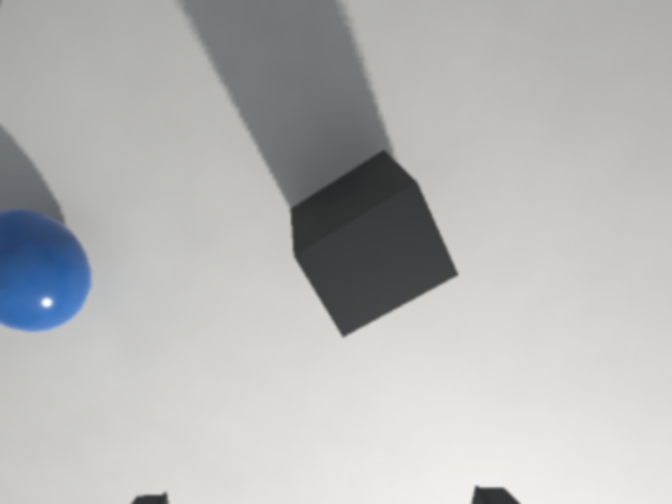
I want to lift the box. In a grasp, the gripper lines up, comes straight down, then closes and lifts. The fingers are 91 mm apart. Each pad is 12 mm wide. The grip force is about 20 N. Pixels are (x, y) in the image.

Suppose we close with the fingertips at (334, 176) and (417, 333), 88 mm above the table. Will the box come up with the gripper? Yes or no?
Yes
